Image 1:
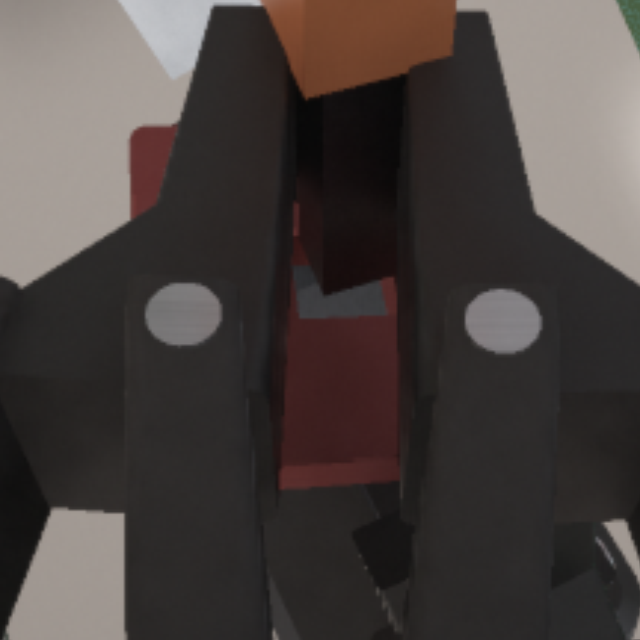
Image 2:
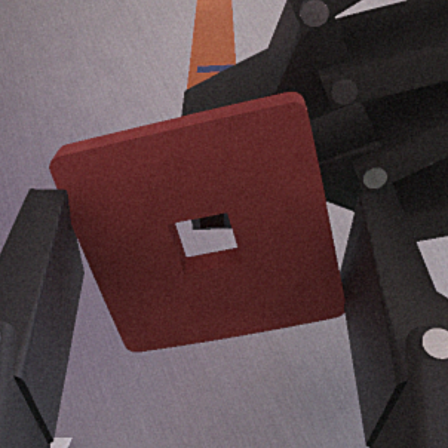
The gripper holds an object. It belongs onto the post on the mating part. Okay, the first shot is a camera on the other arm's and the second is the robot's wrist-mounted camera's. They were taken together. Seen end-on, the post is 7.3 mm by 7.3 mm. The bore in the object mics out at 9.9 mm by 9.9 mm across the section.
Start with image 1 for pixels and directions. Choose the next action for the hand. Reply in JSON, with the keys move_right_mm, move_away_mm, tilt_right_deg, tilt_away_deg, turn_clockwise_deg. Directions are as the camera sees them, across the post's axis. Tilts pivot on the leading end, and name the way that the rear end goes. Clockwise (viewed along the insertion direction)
{"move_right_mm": 0.3, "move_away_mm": -0.8, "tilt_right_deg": 7, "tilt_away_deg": 1, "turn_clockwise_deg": 12}
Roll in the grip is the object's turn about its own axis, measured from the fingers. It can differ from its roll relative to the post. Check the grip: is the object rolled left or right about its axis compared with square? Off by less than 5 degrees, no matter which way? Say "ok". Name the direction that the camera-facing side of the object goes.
Left
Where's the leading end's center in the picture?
x=343, y=275
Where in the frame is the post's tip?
x=346, y=265
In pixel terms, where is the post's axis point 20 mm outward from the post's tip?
x=344, y=368
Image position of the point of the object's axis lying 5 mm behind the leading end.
x=337, y=302
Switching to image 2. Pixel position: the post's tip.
x=211, y=218
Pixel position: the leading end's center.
x=206, y=227
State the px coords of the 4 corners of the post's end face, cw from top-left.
x=198, y=208, x=223, y=207, x=224, y=227, x=200, y=228
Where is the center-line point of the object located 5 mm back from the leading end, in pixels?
x=205, y=243
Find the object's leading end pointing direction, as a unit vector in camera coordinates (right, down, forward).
[0.03, -0.43, 0.90]
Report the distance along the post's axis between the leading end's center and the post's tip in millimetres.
2.8 mm
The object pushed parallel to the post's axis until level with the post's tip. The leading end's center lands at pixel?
x=207, y=218
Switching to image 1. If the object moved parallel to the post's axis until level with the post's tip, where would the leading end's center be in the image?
x=343, y=258
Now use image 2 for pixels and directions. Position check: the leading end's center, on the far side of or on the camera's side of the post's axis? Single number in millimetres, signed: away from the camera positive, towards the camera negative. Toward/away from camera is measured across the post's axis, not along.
0.0
